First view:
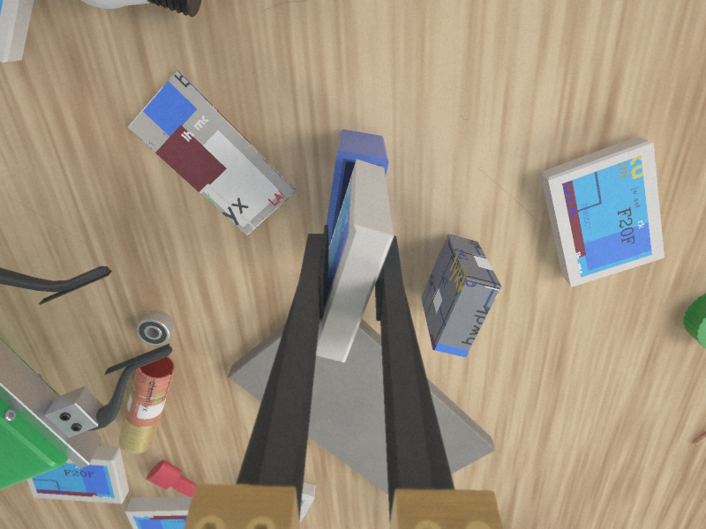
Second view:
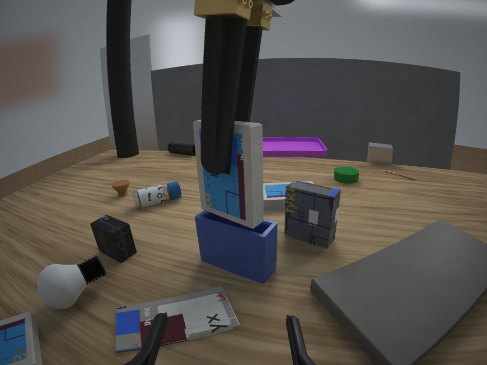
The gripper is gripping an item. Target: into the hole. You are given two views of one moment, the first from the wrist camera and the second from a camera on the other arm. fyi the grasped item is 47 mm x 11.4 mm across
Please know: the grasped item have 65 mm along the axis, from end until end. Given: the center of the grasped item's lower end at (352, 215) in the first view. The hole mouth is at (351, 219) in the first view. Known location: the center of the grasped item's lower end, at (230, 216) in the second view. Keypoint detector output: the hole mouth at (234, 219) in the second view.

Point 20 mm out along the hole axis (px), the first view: (351, 239)
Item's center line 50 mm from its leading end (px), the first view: (350, 275)
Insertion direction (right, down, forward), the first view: [0.01, -0.48, 0.88]
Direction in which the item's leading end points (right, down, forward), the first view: [0.01, -0.49, 0.87]
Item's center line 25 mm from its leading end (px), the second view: (228, 182)
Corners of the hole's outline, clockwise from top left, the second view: (201, 215), (212, 208), (270, 223), (261, 232)
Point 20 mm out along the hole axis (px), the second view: (232, 193)
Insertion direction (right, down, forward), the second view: [0.04, 0.93, 0.37]
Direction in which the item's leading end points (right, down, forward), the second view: [0.04, 0.93, 0.38]
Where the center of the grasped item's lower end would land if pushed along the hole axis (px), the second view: (231, 218)
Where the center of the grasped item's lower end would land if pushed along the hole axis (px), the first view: (353, 213)

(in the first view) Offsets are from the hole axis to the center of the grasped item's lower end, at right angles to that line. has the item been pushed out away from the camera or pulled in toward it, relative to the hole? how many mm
pulled in toward the camera, 2.9 mm

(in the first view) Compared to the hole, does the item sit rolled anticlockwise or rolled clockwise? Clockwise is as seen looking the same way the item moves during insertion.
Clockwise

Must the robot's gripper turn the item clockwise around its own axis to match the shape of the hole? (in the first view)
No

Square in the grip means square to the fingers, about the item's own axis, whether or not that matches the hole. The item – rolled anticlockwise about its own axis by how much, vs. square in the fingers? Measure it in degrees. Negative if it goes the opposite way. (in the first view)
-15.5

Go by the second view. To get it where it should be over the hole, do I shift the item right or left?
right

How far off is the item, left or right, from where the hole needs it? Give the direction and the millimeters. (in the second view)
2.4 mm left
